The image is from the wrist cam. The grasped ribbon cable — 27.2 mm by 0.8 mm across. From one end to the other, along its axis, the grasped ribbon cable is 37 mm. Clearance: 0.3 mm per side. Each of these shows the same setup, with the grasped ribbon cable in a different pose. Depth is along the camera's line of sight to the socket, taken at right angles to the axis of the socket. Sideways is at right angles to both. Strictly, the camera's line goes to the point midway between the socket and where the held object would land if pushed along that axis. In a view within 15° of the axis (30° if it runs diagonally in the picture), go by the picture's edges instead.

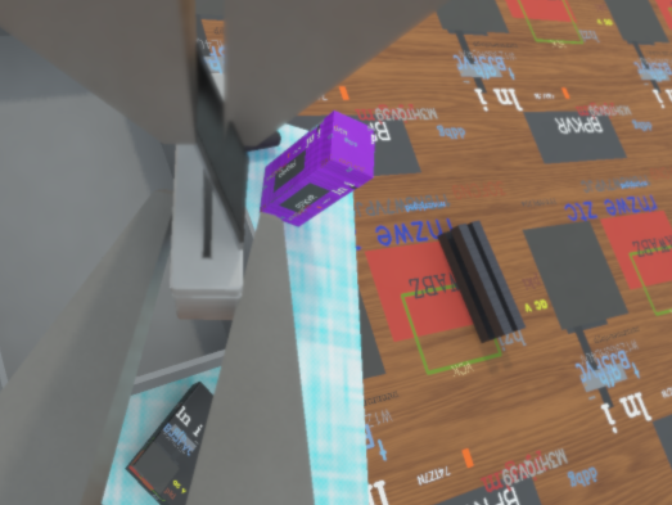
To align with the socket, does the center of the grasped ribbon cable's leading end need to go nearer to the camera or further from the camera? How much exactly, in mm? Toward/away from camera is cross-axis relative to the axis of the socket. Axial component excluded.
Further, 0.2 mm

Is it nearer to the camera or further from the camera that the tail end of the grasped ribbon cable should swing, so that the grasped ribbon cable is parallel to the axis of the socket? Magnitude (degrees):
0.0°

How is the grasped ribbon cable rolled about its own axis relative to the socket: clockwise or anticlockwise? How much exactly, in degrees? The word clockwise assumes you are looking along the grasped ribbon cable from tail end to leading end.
Anticlockwise, 23.1°

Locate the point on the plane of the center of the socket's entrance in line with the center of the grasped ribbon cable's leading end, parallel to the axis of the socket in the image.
(208, 175)

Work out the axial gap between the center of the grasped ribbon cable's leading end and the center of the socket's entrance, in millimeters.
0.1 mm

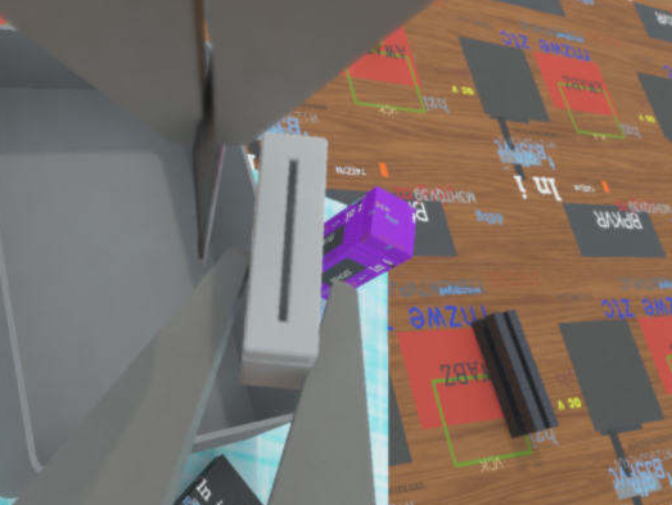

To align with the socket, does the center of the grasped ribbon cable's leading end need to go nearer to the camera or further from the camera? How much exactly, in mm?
Nearer, 5.9 mm

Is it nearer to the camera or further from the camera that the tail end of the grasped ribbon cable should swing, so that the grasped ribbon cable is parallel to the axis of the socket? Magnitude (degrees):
Nearer, 0.8°

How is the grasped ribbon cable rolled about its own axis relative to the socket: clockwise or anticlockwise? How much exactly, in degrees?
Clockwise, 2.9°

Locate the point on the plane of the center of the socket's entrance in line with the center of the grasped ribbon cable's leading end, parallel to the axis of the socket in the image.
(215, 195)

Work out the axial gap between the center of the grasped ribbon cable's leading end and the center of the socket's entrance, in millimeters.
2.1 mm

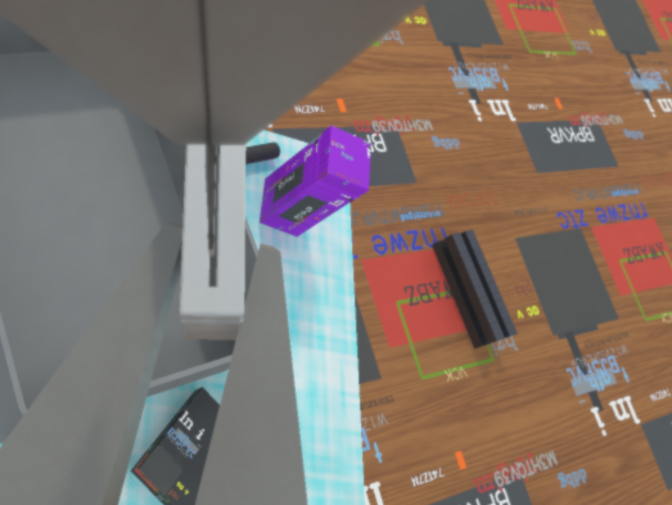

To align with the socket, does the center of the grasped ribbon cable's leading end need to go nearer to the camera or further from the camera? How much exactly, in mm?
0.0 mm

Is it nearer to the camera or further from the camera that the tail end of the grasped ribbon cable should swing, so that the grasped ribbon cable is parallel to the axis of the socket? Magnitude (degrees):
0.0°

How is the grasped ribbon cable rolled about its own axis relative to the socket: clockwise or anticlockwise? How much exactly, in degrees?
0.0°

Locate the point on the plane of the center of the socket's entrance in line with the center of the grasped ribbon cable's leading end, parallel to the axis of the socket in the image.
(214, 211)

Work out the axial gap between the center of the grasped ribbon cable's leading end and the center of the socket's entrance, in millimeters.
18.0 mm

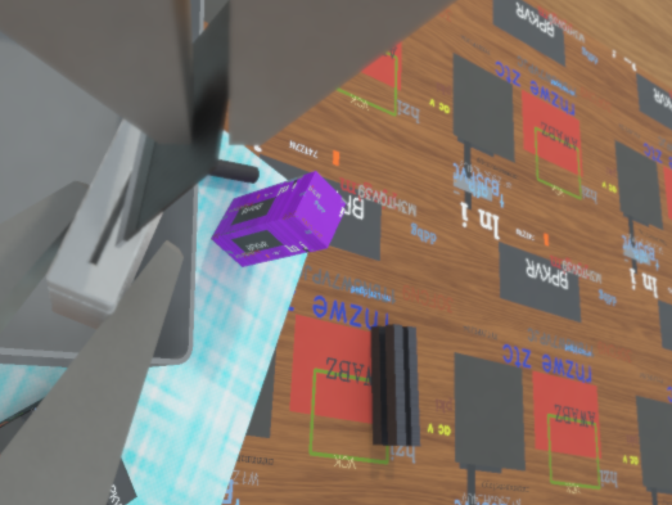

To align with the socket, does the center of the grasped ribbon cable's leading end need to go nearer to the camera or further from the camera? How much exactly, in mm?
Nearer, 2.2 mm

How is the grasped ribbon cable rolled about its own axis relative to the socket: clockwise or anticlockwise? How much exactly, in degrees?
Anticlockwise, 11.4°

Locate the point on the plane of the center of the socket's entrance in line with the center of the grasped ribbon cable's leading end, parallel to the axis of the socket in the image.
(134, 174)

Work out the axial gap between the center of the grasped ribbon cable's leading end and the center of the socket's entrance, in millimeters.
2.8 mm

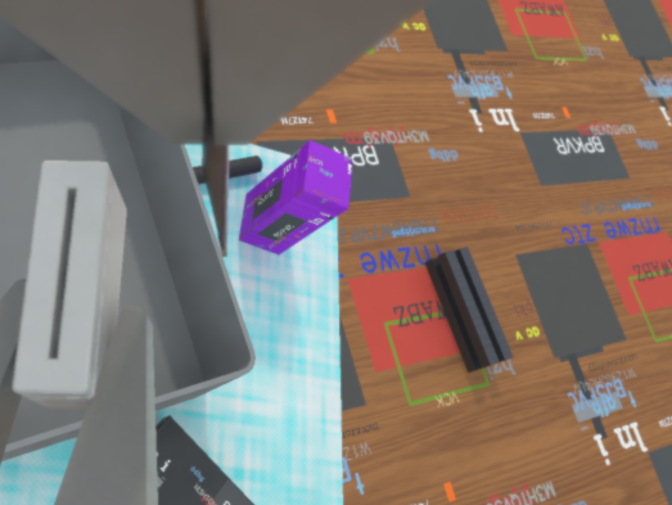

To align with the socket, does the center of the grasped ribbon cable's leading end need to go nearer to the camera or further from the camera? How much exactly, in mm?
Nearer, 4.1 mm

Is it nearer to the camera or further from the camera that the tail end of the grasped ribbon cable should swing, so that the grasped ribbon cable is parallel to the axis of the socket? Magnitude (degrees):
Nearer, 0.8°

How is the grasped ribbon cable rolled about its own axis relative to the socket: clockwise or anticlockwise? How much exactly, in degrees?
Anticlockwise, 0.9°

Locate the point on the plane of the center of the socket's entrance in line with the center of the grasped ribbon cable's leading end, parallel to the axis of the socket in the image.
(226, 182)

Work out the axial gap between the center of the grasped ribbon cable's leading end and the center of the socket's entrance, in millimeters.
3.2 mm

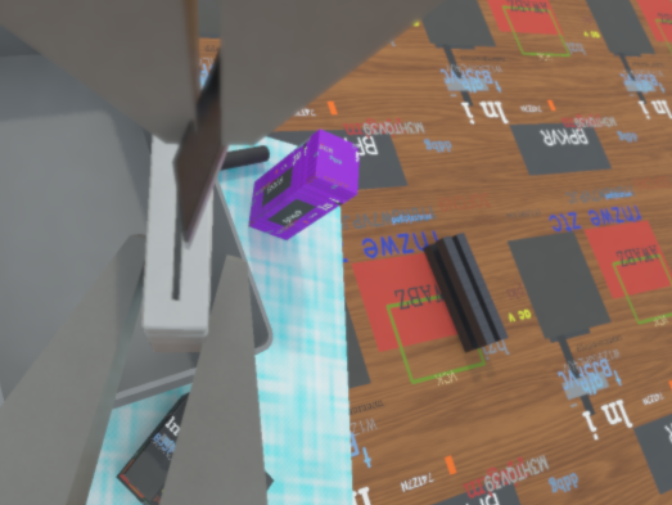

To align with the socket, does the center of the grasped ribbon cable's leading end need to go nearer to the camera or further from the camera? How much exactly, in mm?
Nearer, 2.4 mm

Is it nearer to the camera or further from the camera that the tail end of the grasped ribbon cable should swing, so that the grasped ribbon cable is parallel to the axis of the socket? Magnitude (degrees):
Further, 1.0°

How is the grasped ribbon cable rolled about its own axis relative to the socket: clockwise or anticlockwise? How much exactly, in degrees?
Clockwise, 18.7°

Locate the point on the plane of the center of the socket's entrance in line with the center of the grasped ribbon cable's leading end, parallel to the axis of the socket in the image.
(217, 207)

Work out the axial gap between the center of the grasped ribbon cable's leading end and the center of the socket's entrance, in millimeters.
16.9 mm
